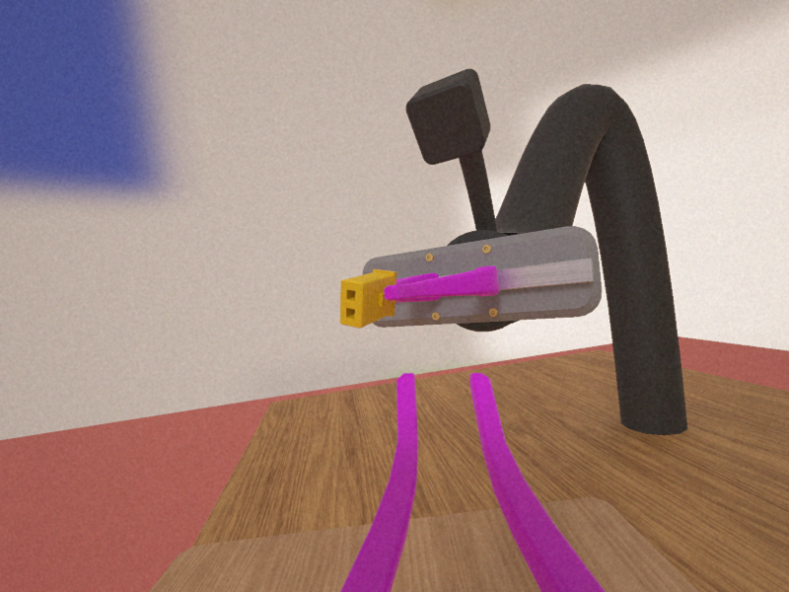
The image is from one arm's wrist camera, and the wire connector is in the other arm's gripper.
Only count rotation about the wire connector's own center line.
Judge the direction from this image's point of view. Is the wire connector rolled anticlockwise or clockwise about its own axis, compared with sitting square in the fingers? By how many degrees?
14° clockwise
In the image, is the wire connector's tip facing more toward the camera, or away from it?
toward
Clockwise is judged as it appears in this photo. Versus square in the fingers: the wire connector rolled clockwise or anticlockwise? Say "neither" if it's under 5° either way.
clockwise
